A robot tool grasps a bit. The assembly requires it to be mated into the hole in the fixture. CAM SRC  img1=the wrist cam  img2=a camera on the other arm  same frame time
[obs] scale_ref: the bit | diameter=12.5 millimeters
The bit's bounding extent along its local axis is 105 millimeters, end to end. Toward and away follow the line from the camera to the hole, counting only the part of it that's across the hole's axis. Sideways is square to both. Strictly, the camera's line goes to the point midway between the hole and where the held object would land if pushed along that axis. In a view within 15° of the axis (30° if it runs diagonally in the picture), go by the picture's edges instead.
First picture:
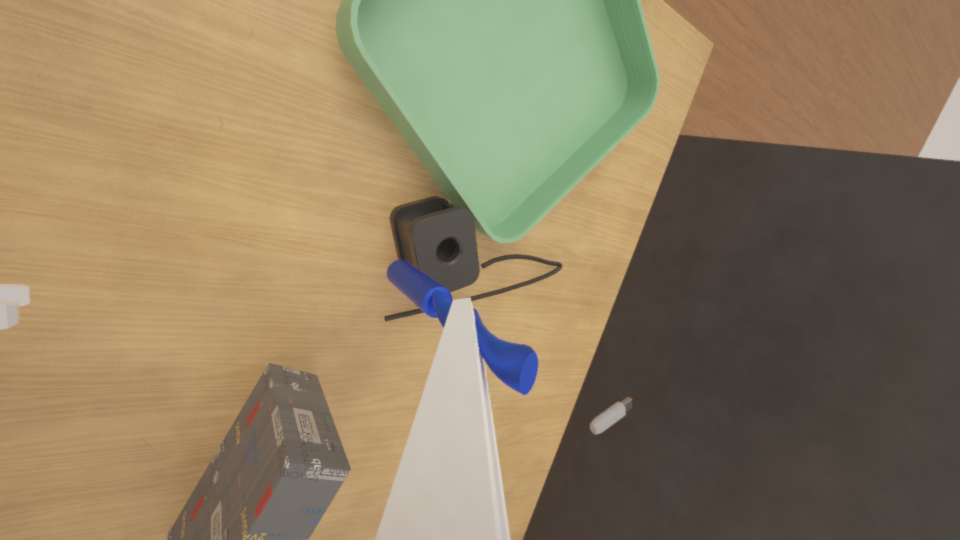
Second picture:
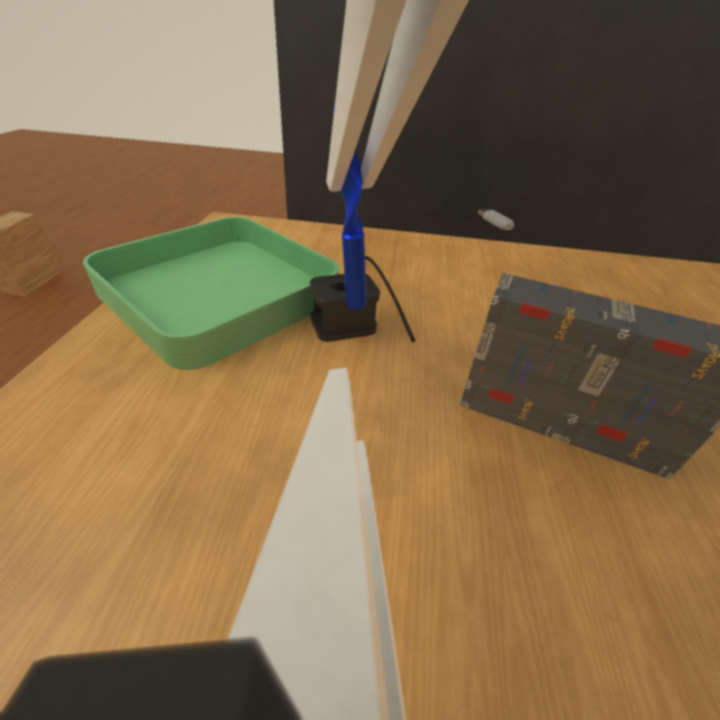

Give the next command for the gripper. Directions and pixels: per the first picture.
Tilt the bit's back end 3.2° toward the bottom of the picture and 4.9° away from the viewer, pivoting on its leading end. Move the bit 23.4 mm toward the top of the picture and 15.9 mm away from the viewer. Then guide it straight in.

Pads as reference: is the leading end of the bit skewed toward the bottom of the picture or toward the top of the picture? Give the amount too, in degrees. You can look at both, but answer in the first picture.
down, 4.8°
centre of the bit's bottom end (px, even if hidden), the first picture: (398, 271)
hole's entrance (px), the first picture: (449, 251)
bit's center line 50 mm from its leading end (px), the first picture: (442, 305)
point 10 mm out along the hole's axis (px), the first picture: (458, 257)
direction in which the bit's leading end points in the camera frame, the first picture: [-0.49, -0.25, 0.84]
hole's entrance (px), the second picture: (341, 285)
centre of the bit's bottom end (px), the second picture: (356, 305)
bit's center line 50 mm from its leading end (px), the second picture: (352, 227)
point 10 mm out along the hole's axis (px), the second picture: (342, 271)
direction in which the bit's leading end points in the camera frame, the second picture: [0.04, 0.74, 0.67]
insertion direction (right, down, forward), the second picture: [-0.05, 0.77, 0.64]
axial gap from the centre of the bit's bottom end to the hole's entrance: 1.6 mm
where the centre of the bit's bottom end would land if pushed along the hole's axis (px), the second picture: (356, 307)
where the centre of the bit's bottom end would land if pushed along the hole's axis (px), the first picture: (397, 270)

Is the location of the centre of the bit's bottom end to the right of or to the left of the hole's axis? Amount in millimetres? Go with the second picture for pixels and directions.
right, 10.1 mm
